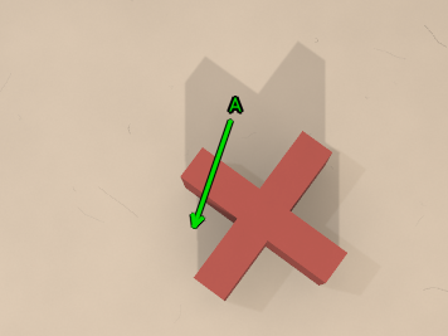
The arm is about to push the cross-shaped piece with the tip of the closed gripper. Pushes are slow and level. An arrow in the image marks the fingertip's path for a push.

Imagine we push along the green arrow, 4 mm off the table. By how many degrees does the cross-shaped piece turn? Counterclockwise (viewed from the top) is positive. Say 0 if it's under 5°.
47
